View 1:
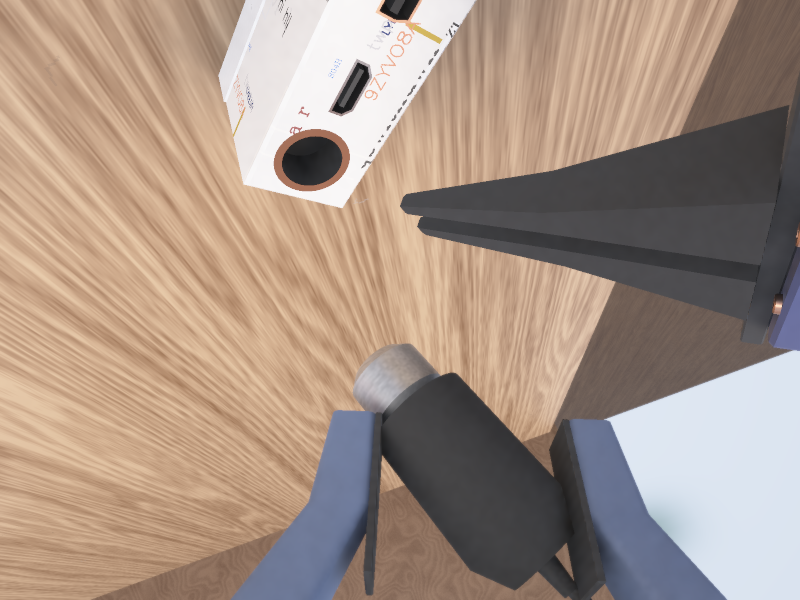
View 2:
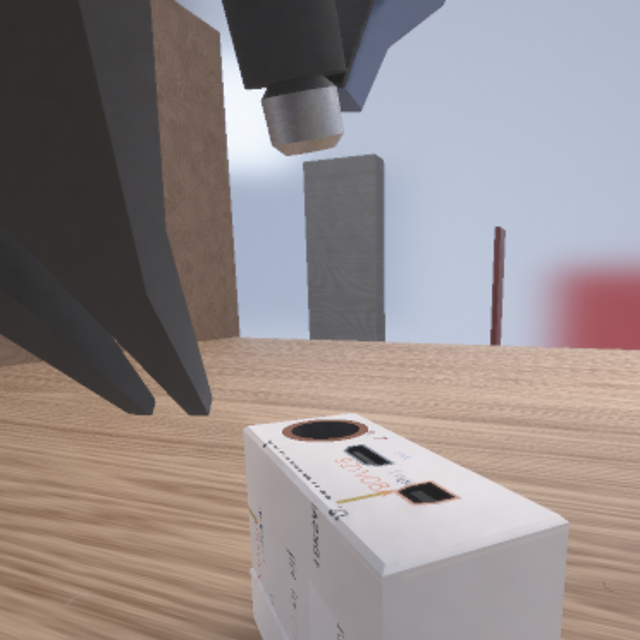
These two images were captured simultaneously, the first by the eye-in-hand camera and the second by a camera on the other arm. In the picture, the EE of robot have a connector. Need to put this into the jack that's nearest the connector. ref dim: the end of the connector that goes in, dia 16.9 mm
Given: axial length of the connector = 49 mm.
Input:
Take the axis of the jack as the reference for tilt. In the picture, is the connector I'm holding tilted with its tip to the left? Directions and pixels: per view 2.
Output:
No

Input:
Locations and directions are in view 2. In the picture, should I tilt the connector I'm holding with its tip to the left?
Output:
Yes

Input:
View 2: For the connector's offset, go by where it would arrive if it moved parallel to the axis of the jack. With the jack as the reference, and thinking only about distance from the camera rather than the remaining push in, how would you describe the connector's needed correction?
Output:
Closer to the camera

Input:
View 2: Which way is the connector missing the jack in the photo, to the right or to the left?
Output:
It's missing it to the left.

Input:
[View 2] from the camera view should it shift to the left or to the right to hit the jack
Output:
to the right

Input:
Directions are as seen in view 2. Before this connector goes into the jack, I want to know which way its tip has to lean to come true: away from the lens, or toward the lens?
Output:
Toward the lens

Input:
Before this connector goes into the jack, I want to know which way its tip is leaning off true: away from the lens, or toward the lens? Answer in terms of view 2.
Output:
Away from the lens

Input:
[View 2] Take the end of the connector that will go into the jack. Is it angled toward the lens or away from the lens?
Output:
Away from the lens
